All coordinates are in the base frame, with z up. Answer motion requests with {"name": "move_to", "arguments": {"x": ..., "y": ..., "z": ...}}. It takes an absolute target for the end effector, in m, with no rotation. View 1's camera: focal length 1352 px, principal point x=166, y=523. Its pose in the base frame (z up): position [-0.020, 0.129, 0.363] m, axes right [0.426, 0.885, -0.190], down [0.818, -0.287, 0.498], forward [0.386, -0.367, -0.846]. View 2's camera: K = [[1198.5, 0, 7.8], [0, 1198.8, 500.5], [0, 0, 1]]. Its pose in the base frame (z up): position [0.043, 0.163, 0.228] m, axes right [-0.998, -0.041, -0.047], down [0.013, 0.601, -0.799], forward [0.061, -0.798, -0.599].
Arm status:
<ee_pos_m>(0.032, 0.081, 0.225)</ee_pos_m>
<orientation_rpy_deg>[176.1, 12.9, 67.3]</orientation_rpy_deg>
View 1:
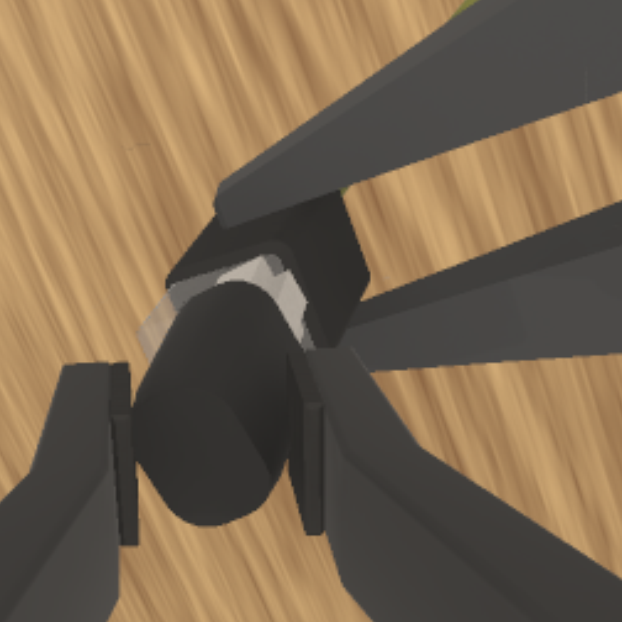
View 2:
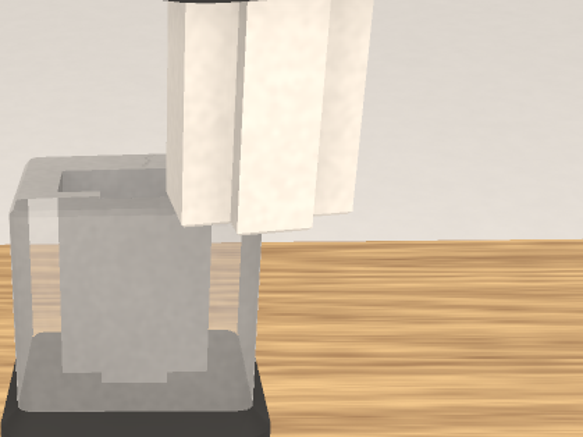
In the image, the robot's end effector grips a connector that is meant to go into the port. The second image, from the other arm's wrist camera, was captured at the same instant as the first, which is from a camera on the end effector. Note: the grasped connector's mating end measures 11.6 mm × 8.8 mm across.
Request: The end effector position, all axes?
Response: (0.032, 0.081, 0.225)
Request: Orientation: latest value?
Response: [176.1, 12.9, 67.3]
